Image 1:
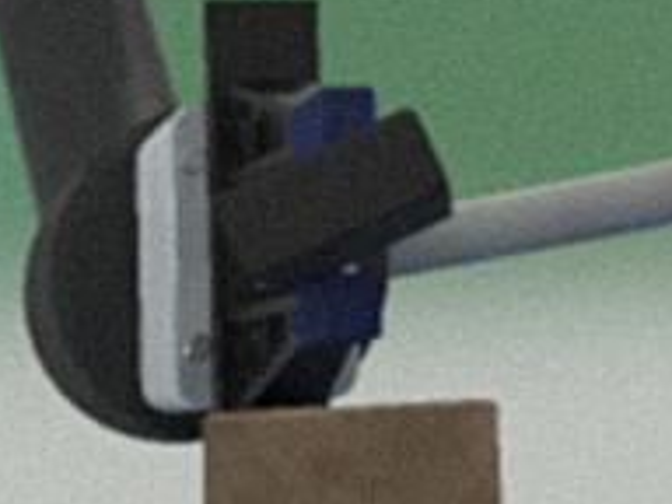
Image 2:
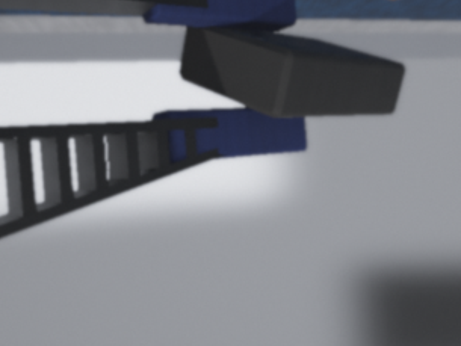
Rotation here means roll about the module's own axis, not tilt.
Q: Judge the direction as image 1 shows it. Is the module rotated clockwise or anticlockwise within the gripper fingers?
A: anticlockwise

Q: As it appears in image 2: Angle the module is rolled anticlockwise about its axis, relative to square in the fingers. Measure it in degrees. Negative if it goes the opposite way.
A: -22.5

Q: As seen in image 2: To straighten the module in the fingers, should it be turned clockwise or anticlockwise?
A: anticlockwise

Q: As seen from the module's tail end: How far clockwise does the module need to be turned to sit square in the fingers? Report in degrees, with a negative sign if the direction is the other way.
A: -22.5
